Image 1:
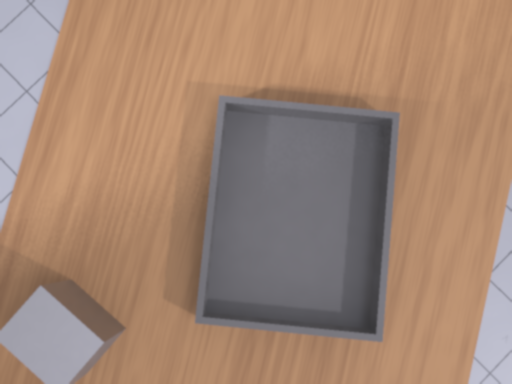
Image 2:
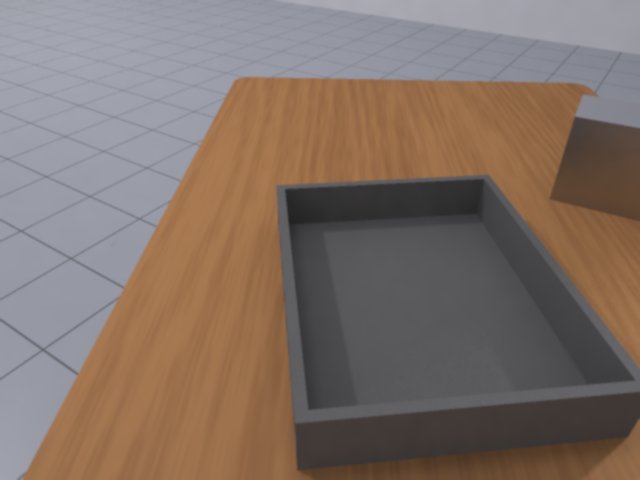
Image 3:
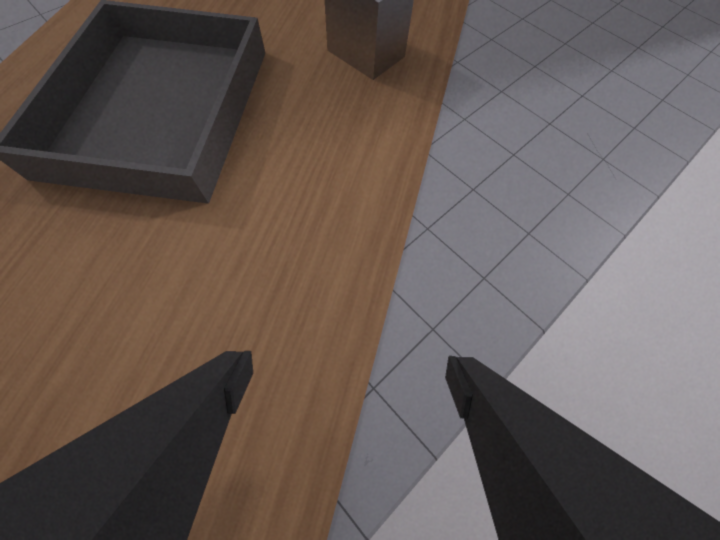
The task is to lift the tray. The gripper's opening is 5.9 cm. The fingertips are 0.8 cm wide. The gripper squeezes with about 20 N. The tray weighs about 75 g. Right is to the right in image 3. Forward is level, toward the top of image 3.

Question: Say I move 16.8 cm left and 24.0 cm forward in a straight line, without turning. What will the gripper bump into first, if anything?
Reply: Nothing
